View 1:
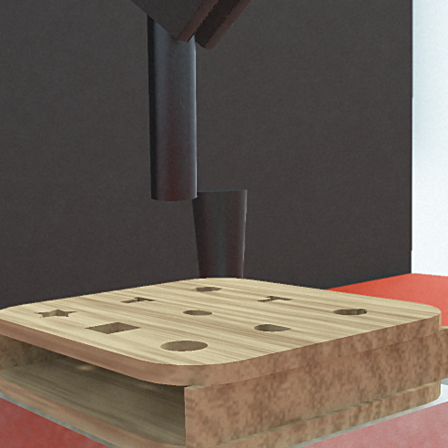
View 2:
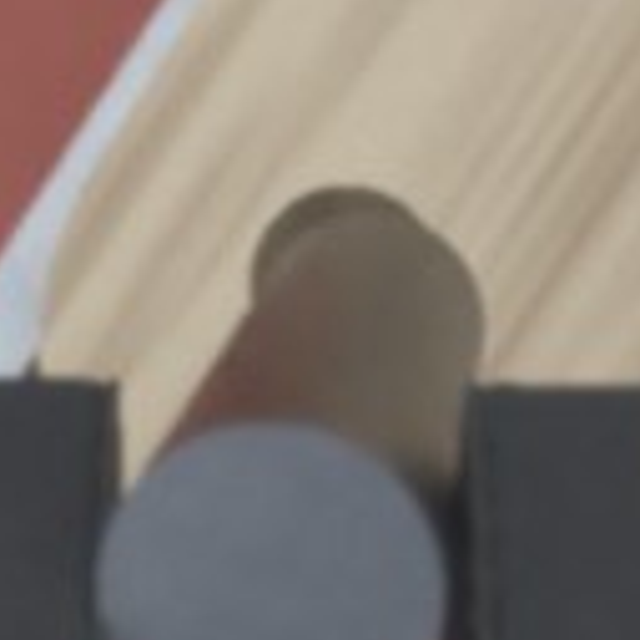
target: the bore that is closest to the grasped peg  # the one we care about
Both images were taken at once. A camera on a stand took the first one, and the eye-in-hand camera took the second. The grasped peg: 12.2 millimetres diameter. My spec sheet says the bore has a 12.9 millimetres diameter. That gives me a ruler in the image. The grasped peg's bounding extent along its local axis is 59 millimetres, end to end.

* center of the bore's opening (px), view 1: (183, 345)
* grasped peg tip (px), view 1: (173, 197)
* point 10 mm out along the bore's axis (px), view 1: (182, 309)
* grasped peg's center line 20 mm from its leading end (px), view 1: (172, 121)
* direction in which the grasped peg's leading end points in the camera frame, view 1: [0.04, 0.97, 0.25]
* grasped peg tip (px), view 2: (371, 326)
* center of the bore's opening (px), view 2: (345, 282)
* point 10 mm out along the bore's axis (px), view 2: (351, 297)
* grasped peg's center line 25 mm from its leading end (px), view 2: (338, 414)
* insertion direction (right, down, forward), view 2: [0.00, -0.18, 0.98]
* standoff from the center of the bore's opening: 40.5 mm
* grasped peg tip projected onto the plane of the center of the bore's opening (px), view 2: (342, 261)
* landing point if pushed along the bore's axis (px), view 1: (178, 345)
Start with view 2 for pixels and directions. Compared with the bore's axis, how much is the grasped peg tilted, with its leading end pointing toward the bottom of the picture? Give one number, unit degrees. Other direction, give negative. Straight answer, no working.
-3
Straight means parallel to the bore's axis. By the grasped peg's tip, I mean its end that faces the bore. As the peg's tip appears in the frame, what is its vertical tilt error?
Tip tilted up
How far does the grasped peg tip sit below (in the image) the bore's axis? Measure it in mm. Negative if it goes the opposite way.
-1.4
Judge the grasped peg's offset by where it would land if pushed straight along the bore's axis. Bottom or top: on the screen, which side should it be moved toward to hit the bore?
bottom
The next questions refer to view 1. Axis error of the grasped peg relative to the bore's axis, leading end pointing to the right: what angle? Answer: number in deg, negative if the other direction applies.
-1
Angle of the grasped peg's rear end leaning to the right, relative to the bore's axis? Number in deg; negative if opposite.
1
